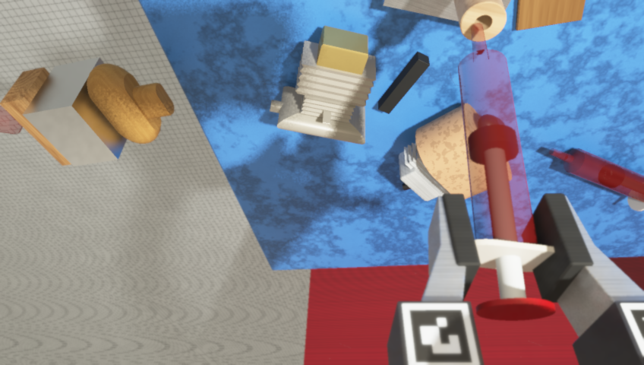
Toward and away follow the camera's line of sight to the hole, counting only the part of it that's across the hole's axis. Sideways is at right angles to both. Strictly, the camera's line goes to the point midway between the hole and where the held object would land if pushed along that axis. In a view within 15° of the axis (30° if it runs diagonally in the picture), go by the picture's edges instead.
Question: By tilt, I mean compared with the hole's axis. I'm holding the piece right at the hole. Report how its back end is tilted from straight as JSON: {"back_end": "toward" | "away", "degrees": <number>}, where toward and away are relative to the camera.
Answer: {"back_end": "away", "degrees": 10.0}

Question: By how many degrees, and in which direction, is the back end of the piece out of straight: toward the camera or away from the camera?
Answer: 10.0°, away from the camera

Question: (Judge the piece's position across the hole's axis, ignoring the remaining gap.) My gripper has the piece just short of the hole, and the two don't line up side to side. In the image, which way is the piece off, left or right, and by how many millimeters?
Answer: Left, 2.6 mm

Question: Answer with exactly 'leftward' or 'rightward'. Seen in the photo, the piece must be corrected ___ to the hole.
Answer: rightward

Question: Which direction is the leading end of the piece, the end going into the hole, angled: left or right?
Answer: right

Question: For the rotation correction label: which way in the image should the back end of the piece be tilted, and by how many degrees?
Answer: Right, 5.5°
